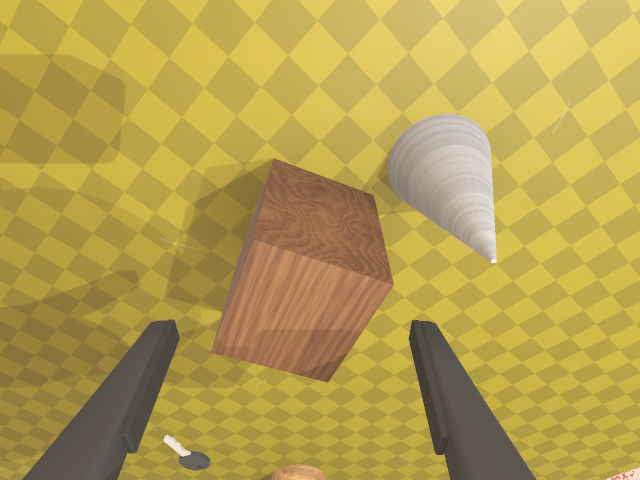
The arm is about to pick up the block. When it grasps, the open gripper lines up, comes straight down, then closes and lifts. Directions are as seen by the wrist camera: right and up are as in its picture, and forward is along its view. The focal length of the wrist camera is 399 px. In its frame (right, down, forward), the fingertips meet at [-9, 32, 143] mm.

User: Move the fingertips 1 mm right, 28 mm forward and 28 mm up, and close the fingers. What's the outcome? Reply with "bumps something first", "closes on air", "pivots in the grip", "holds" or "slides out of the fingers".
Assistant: holds
